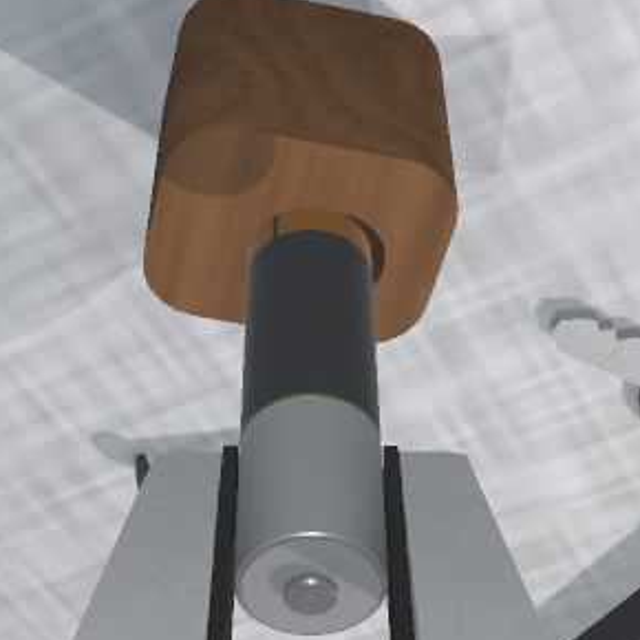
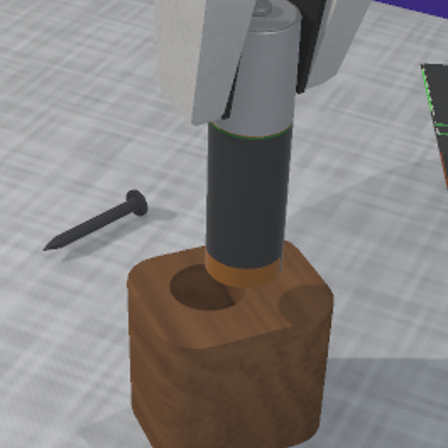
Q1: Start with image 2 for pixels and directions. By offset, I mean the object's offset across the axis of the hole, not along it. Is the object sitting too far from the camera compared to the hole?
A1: No
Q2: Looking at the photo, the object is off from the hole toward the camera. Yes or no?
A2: Yes
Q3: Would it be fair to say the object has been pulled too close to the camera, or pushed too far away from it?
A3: pulled
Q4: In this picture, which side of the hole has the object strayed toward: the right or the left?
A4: It has strayed toward the right.
